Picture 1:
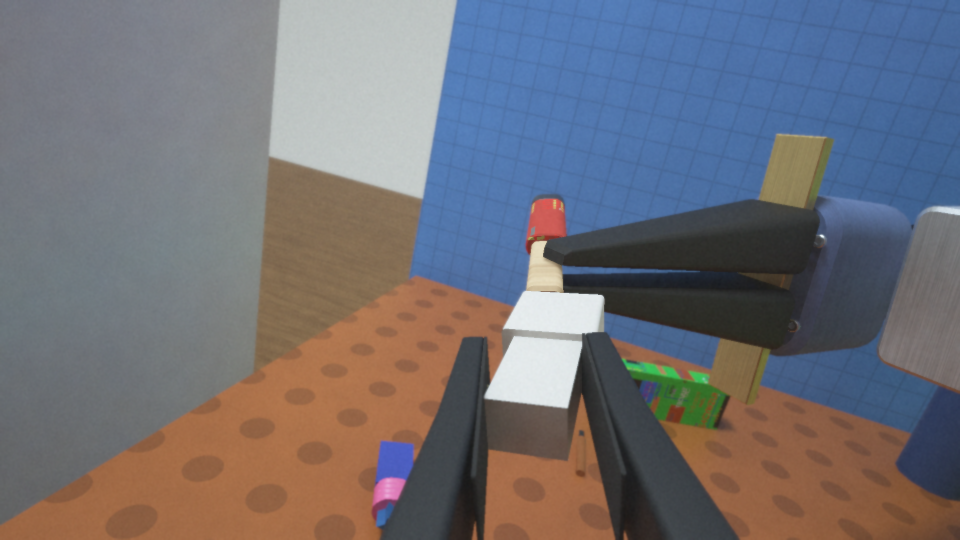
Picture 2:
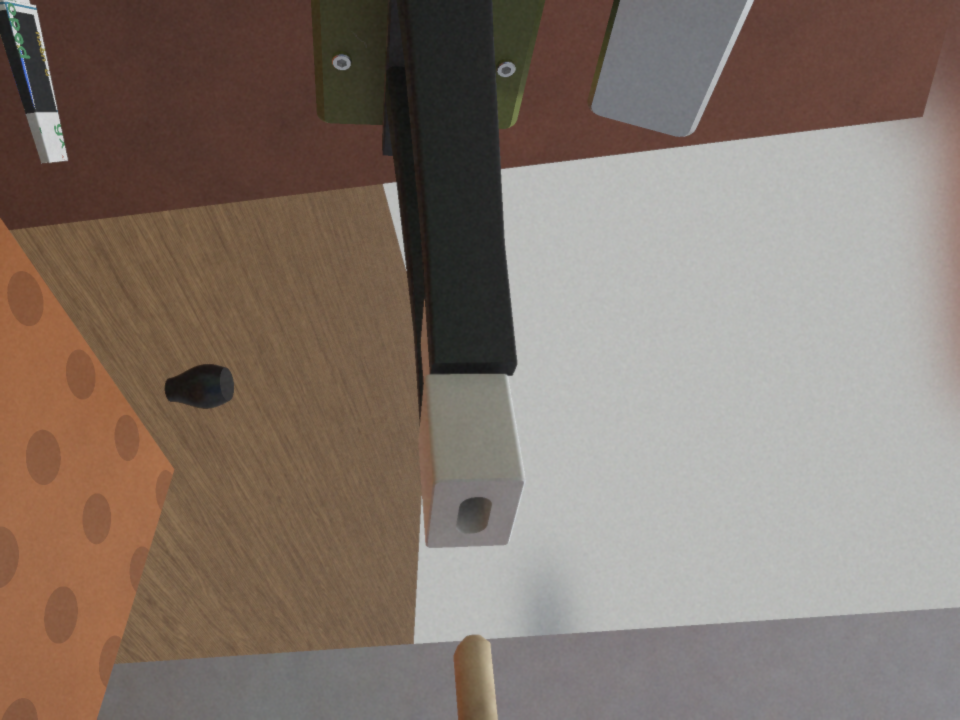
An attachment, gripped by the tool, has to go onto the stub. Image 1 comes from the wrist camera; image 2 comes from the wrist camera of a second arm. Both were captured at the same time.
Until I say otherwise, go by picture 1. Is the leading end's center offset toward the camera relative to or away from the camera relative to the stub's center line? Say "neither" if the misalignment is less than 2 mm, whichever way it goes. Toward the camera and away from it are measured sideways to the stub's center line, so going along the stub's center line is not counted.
neither
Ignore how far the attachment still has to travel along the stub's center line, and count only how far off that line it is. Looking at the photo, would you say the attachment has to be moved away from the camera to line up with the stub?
Yes
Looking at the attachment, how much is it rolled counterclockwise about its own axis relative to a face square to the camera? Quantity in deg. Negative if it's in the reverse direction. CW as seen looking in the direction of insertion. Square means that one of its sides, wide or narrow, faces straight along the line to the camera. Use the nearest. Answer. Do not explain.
17
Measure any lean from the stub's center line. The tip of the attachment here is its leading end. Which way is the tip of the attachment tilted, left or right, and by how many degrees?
Right, 9 degrees
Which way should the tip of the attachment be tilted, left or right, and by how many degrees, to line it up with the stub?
Left, 9 degrees
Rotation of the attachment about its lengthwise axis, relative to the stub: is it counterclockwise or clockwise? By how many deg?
0 degrees
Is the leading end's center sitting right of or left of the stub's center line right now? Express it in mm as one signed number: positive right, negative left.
4.8
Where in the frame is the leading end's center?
(562,318)
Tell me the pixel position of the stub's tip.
(544,295)
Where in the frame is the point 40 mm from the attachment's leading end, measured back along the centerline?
(529,418)
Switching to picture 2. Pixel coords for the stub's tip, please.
(470,641)
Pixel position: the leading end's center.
(473,515)
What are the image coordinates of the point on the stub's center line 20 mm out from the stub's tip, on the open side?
(459,514)
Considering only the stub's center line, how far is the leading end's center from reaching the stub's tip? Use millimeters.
17.7 mm
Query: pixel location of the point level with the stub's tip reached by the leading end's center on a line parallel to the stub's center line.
(484,632)
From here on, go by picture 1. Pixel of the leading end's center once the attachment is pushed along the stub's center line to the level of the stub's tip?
(561,290)
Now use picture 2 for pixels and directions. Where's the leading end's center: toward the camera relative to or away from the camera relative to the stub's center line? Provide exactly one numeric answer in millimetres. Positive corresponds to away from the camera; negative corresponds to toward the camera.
-4.5
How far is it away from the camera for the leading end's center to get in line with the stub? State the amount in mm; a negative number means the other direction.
4.5
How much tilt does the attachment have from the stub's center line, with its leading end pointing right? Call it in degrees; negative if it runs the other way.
1
